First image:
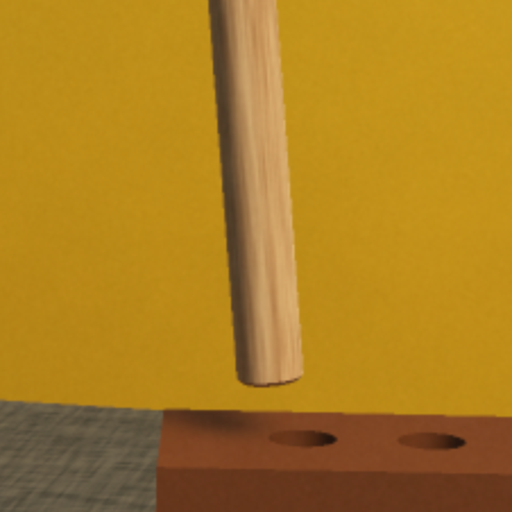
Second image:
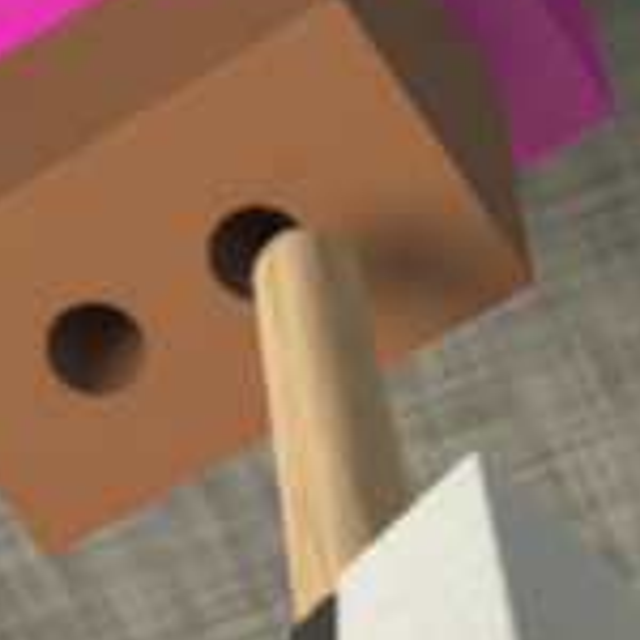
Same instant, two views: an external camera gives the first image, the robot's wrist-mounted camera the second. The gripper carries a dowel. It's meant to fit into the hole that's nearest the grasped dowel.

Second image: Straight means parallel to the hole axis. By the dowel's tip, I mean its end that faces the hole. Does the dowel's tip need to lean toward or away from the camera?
It needs to lean toward the camera.

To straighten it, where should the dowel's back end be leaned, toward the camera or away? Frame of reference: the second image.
It should be leaned away from the camera.

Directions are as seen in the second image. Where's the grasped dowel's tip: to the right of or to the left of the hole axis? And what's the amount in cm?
right, 0.3 cm

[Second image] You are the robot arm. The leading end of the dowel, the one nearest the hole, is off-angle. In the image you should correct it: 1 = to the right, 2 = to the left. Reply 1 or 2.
1

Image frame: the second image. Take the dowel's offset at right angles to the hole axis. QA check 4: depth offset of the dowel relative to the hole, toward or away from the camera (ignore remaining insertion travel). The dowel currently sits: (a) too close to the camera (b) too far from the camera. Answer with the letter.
a

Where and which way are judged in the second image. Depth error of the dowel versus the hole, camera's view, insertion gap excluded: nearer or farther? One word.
nearer
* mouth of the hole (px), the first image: (302, 438)
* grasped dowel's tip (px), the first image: (270, 380)
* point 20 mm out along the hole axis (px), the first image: (310, 210)
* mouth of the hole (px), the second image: (258, 253)
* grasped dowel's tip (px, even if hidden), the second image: (306, 276)
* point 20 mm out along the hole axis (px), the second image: (245, 433)
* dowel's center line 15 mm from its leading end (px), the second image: (328, 396)
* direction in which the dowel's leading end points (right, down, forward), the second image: [-0.02, -0.16, 0.99]
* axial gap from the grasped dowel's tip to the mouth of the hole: 0.5 cm
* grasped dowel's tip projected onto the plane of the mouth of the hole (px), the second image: (308, 236)
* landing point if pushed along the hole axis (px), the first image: (268, 435)

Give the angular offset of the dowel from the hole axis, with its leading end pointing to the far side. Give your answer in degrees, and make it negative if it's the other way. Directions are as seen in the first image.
1
